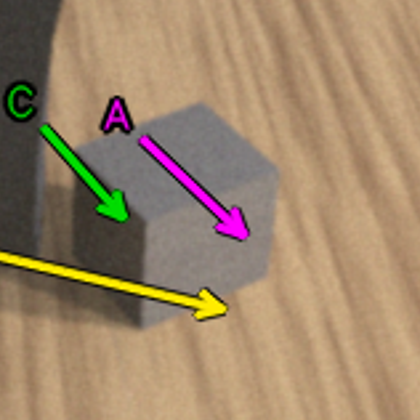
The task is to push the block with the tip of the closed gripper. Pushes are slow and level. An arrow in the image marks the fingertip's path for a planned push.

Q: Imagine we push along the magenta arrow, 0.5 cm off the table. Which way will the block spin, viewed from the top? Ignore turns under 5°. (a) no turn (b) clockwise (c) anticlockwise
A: b
